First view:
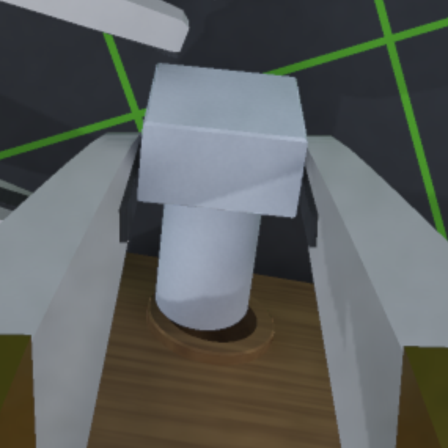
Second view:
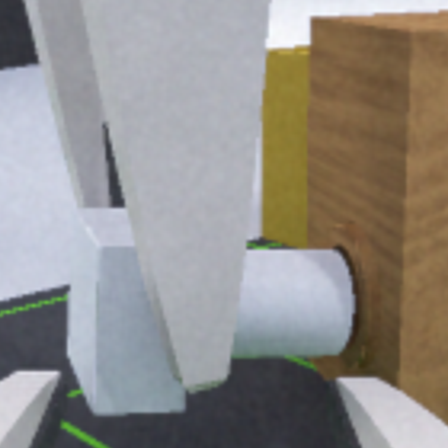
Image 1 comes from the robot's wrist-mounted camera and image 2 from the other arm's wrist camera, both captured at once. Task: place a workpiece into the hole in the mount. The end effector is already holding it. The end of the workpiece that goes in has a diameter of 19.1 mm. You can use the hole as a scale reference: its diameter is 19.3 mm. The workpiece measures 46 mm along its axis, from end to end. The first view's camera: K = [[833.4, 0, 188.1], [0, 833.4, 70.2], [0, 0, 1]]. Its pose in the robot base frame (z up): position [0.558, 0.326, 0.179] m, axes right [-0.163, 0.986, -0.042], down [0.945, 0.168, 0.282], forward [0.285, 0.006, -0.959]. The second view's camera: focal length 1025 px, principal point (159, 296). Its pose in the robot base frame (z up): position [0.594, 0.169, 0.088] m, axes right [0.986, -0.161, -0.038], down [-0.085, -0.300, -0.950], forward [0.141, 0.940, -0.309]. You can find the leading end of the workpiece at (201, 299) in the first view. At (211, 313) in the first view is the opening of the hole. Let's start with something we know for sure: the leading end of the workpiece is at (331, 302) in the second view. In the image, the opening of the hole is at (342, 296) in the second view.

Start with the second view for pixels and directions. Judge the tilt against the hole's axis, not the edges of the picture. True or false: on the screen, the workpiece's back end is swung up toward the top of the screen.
True
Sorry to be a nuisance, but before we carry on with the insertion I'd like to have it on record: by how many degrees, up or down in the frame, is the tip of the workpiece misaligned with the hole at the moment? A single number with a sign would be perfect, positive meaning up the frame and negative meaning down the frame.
-4°
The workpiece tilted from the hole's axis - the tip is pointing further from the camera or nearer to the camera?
Further
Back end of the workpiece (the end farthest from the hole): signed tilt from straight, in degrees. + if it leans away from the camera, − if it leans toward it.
-5°
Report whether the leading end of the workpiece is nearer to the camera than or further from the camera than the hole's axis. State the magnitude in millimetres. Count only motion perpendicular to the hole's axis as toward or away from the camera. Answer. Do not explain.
Nearer, 2 mm
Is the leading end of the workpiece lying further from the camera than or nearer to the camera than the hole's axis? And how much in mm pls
Nearer, 2 mm
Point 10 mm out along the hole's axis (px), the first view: (219, 271)
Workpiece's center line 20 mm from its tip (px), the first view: (211, 215)
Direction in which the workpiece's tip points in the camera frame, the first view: [-0.09, 0.92, 0.38]
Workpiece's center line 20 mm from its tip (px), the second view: (225, 304)
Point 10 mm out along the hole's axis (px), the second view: (289, 301)
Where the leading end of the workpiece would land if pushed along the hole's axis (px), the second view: (346, 301)
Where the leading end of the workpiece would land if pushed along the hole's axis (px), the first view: (199, 311)
